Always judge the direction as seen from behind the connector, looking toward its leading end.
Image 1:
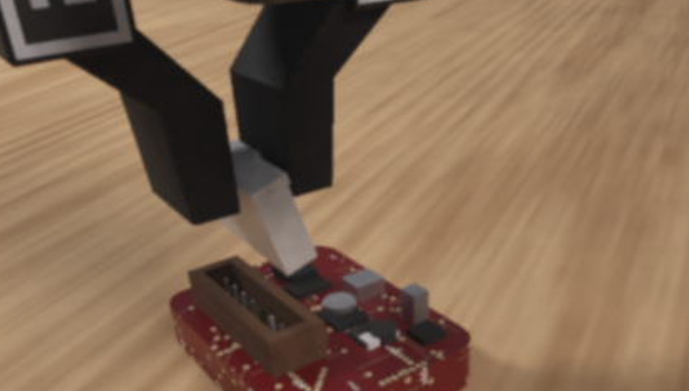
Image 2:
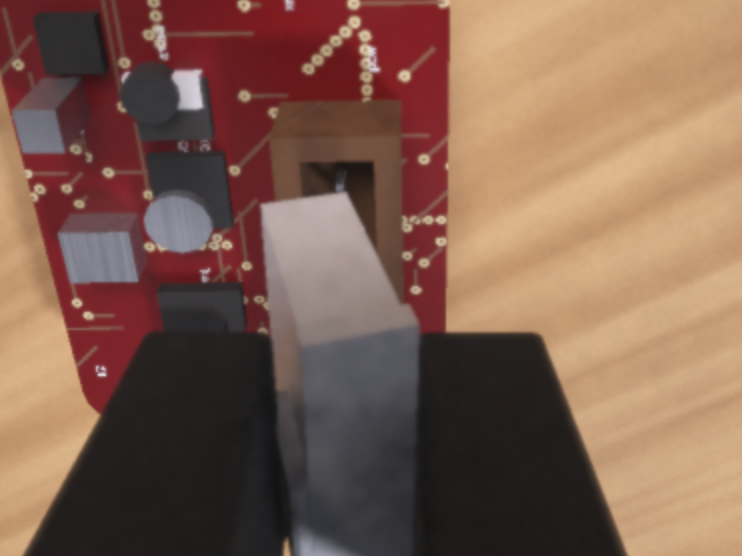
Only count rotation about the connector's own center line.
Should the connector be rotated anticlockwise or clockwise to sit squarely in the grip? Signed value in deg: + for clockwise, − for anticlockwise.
0
